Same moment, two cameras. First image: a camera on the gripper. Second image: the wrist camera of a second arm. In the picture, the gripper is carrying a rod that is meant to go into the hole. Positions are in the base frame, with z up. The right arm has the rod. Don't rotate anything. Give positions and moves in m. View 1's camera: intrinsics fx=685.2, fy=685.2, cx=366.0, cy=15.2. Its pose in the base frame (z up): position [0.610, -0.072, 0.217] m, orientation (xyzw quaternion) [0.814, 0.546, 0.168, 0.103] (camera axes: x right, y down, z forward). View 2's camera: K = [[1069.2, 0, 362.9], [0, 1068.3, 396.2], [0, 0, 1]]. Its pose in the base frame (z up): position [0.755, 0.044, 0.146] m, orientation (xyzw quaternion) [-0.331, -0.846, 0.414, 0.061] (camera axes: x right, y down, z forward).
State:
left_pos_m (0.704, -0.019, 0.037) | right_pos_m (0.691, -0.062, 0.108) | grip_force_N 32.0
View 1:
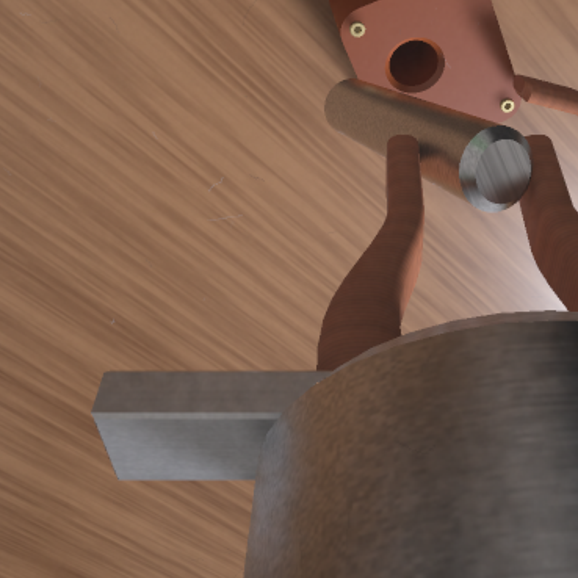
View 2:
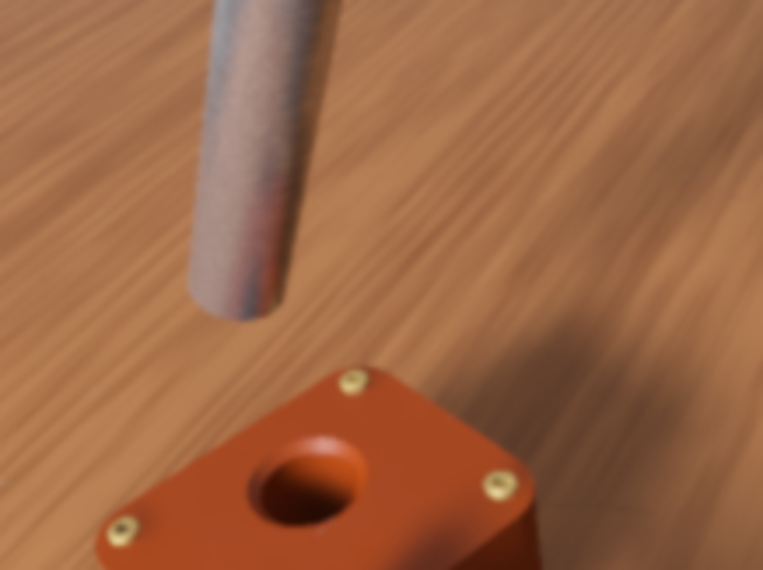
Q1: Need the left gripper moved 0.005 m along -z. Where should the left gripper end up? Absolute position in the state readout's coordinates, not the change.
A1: (0.704, -0.019, 0.032)
